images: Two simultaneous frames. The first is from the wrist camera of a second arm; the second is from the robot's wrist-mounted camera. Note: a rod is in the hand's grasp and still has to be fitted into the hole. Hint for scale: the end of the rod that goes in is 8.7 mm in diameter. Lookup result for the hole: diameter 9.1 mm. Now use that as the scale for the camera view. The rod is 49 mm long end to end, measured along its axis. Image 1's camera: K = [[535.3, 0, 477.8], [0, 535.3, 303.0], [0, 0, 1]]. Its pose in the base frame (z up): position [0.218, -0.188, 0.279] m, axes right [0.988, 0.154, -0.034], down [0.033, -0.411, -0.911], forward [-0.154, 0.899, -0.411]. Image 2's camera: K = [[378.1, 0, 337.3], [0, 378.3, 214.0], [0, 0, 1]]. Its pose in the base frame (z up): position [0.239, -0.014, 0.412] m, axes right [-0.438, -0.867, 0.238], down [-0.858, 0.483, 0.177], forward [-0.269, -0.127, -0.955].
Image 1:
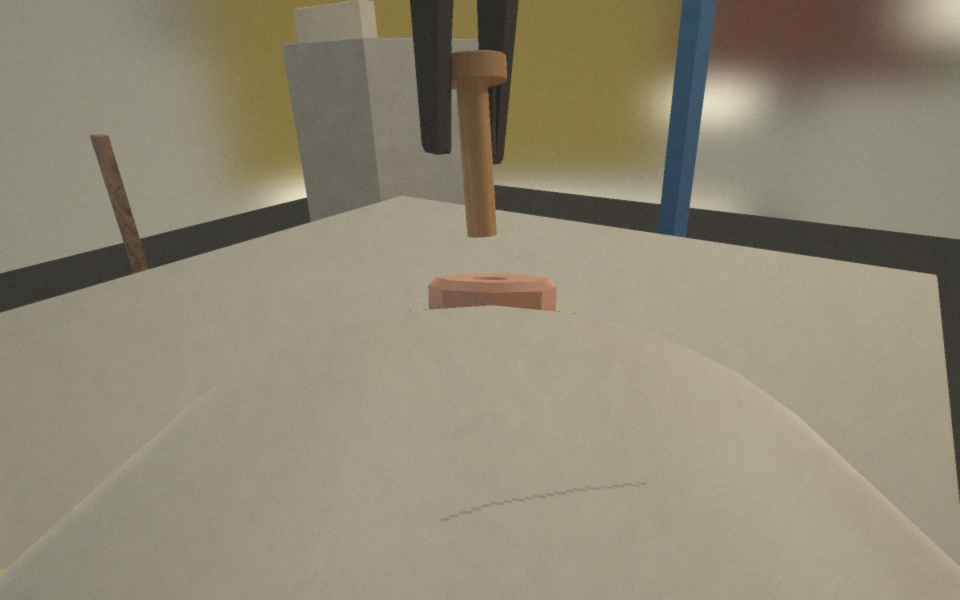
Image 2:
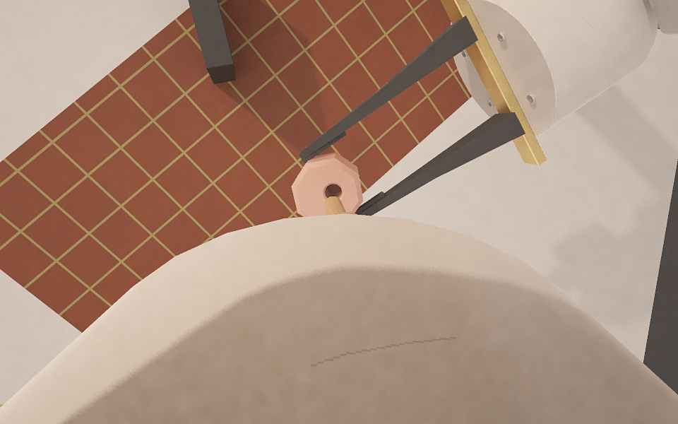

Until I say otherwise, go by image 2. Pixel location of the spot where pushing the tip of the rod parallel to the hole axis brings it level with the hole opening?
(333, 198)

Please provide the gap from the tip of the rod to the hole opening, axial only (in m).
0.012 m

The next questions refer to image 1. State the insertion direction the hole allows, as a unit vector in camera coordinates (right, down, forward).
[-0.01, 0.99, 0.13]

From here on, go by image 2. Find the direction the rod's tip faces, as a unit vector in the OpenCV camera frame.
[-0.12, -0.31, 0.94]

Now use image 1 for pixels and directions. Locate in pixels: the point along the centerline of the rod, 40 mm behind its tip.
(472, 91)

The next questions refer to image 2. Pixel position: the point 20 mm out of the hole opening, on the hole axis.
(332, 203)

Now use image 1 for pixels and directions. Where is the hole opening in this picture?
(489, 278)

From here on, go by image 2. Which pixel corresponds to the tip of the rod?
(332, 204)

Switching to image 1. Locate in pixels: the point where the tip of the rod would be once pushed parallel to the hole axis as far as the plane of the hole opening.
(481, 277)

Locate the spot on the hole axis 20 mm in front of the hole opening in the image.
(490, 209)

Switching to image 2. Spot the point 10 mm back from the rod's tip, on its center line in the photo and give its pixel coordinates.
(335, 210)

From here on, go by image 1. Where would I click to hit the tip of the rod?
(482, 235)

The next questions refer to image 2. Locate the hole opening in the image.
(333, 192)

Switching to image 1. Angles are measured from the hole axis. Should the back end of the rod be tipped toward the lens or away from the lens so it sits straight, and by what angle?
Away from the lens, 7°

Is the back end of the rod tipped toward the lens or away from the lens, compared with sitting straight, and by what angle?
Toward the lens, 7°
